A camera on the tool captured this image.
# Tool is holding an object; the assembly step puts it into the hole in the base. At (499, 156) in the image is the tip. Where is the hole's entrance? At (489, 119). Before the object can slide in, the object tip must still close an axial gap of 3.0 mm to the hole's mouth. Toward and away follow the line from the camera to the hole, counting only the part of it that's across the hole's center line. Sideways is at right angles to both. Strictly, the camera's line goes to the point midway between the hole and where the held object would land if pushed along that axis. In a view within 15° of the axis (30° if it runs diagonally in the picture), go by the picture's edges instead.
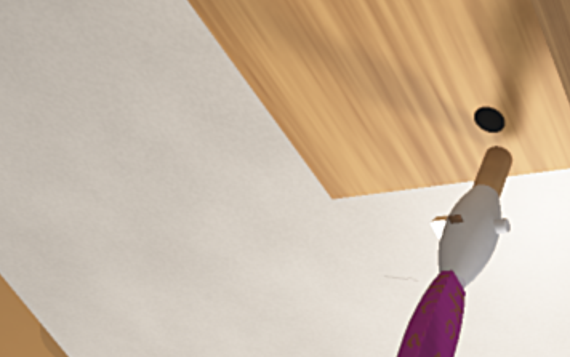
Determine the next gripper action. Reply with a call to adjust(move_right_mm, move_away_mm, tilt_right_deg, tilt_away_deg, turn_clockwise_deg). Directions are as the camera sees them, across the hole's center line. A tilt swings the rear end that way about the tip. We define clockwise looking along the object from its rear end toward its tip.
adjust(-2.9, -3.2, 1, 2, 0)
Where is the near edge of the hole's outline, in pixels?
(493, 108)
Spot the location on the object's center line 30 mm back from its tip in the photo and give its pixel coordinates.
(443, 308)
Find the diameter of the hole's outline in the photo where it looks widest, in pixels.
33 px
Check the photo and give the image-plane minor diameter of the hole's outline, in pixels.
25 px
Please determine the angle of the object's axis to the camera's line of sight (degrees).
39°
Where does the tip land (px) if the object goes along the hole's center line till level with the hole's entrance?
(503, 144)
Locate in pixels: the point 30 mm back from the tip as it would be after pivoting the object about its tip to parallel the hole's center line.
(446, 315)
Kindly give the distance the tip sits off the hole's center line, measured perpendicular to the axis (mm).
4.3 mm
